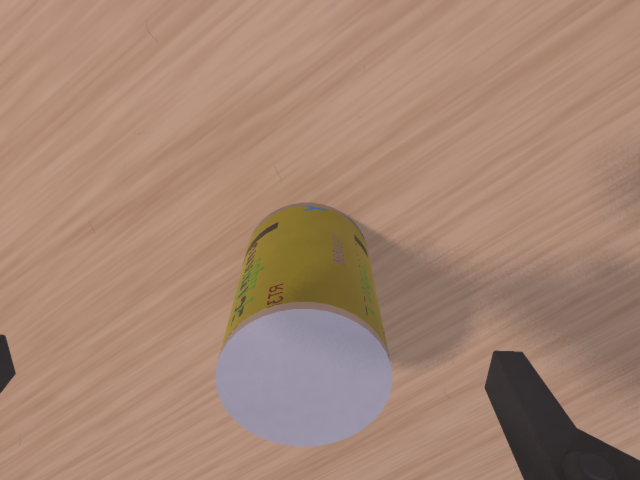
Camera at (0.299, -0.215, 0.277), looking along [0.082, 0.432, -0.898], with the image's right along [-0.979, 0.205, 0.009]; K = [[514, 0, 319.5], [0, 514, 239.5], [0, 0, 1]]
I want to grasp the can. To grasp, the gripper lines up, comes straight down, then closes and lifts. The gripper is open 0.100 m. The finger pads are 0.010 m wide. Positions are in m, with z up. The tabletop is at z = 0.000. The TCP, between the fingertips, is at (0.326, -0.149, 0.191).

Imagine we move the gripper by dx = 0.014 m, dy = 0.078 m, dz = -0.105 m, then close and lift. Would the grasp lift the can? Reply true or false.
true
